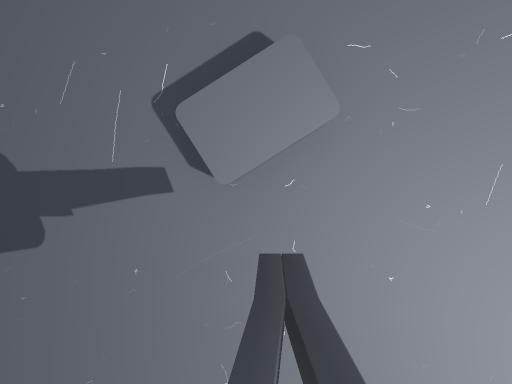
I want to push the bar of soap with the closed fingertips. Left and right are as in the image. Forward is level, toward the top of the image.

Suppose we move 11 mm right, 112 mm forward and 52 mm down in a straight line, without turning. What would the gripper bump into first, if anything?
Nothing
